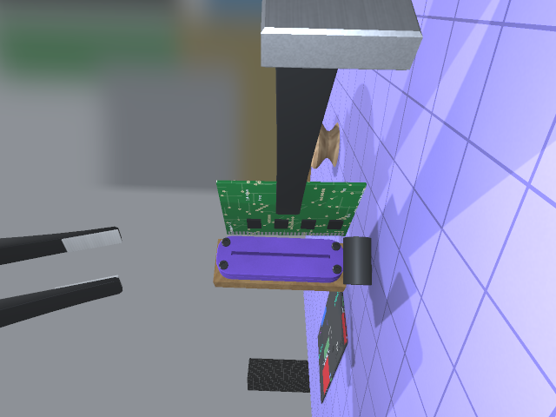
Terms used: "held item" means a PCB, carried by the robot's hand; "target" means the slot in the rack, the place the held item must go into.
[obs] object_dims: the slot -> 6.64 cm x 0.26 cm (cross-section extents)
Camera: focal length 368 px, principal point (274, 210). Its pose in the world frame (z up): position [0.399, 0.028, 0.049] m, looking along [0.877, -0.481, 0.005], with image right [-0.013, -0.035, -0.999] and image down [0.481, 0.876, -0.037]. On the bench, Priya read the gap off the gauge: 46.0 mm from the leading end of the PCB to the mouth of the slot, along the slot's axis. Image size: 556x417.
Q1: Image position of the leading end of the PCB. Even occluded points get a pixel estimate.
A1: (286, 234)
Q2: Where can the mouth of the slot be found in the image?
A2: (280, 254)
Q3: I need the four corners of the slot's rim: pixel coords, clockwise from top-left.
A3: (231, 251), (329, 254), (329, 258), (231, 254)
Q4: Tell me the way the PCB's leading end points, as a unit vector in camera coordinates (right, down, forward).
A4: [-0.02, 0.50, 0.87]
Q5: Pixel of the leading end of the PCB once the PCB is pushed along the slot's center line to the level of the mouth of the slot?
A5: (283, 263)
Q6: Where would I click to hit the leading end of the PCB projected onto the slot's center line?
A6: (283, 224)
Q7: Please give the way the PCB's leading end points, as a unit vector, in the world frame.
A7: [1.00, 0.02, 0.00]
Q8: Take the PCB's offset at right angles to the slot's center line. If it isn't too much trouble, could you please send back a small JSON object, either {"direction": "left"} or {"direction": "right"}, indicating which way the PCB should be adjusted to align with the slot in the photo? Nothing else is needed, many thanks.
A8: {"direction": "left"}
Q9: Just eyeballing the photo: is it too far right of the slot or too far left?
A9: It's too far right.
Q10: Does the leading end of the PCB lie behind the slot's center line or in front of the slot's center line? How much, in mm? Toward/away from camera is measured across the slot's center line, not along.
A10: In front, 6.0 mm
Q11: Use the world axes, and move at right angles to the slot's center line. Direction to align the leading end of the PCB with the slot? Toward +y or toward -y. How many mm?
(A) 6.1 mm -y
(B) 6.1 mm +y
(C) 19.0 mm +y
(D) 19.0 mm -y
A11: A
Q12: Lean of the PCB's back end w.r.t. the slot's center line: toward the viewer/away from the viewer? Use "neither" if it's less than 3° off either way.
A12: neither
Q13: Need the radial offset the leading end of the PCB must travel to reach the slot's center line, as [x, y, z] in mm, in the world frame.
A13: [0.0, -6.1, 2.0]
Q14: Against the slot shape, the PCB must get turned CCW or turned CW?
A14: CW
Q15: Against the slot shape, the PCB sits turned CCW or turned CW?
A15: CCW
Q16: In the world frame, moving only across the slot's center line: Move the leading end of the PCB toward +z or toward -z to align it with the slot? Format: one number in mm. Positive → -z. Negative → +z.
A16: -2.0
